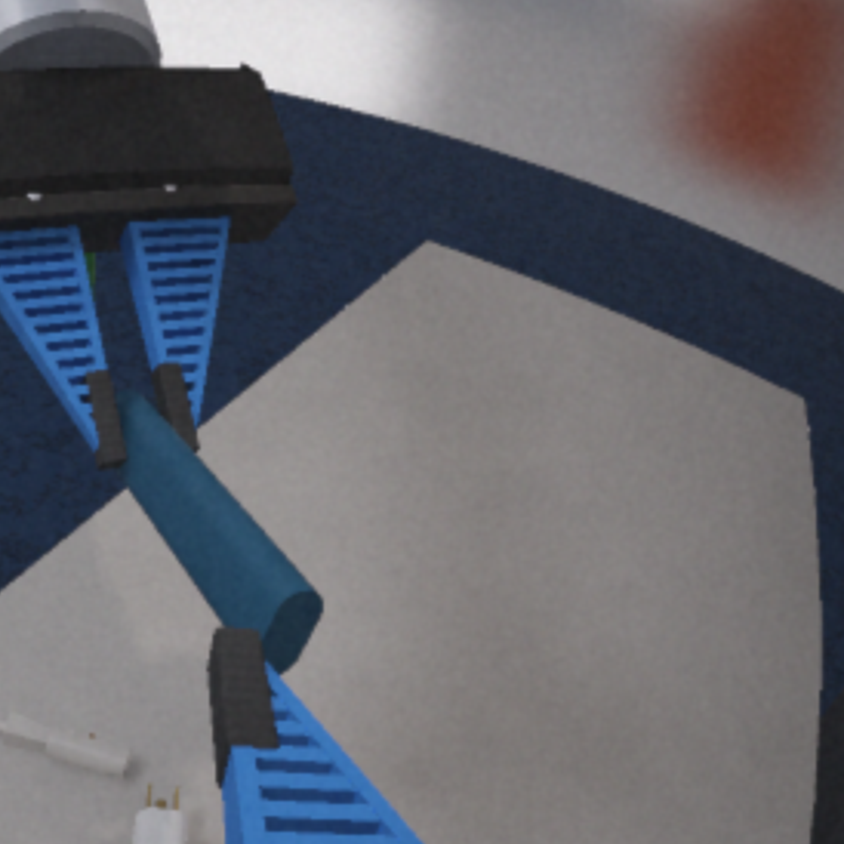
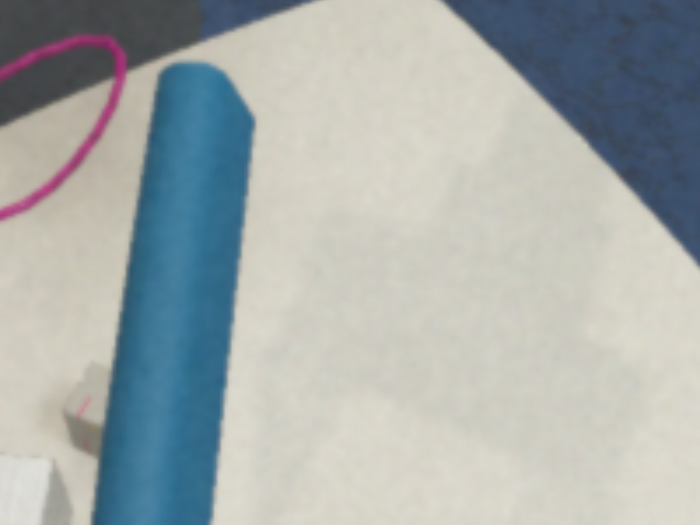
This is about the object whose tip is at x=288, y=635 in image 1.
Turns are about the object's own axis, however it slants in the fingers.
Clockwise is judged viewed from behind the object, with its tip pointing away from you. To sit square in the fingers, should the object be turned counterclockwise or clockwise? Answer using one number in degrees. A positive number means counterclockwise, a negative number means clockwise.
-21
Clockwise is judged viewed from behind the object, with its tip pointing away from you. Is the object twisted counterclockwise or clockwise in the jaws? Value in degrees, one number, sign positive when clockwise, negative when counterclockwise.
-21
